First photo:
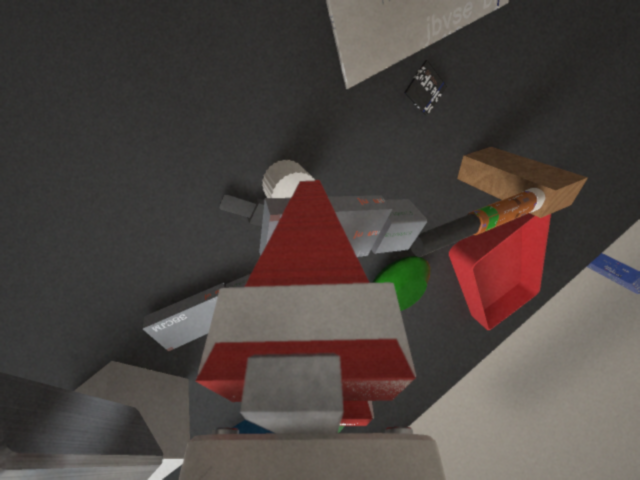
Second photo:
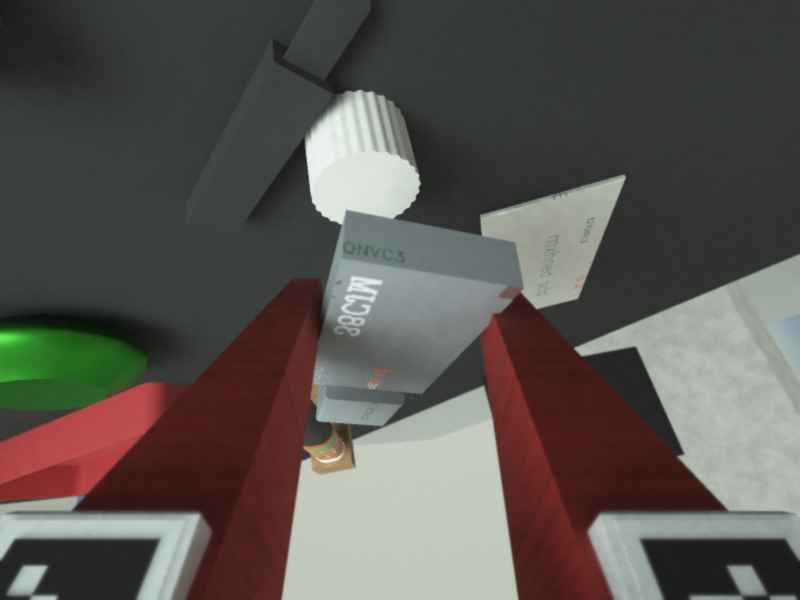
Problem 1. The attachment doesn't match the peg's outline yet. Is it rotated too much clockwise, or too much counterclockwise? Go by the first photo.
It's rotated too much clockwise.

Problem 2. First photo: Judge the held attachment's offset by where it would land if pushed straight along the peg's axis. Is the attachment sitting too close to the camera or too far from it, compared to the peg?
Too close

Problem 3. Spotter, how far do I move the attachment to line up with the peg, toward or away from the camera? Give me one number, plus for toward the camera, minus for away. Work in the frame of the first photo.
-13.9 mm

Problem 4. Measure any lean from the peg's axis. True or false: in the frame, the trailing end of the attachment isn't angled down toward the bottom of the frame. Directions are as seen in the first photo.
True

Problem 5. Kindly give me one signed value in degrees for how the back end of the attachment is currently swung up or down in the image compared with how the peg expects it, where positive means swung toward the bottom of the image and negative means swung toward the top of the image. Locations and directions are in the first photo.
-12°

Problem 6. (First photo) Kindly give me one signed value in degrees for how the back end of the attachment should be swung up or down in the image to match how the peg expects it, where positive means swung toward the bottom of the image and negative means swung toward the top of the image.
+12°

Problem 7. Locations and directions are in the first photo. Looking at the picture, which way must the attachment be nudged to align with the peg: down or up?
Down

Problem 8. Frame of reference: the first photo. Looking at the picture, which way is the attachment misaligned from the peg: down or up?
Up

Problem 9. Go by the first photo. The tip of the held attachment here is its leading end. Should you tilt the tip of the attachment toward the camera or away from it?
toward
